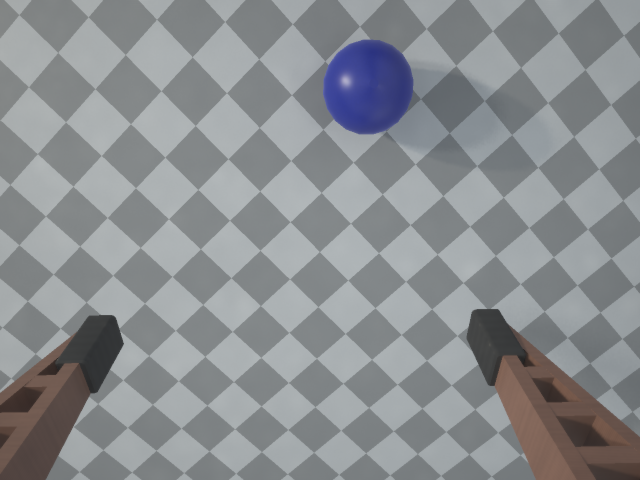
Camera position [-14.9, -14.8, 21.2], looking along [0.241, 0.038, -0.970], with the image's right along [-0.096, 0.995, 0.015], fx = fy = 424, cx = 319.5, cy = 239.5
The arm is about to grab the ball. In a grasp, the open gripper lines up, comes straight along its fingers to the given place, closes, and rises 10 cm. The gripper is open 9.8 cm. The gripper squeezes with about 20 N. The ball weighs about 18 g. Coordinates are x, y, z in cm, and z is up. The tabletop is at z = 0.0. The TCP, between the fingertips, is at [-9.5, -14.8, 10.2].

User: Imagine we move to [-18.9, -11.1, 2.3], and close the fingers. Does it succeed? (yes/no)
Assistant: no

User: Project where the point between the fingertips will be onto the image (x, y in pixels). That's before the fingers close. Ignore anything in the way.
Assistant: [411, 41]

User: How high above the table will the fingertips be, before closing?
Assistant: 2.3 cm
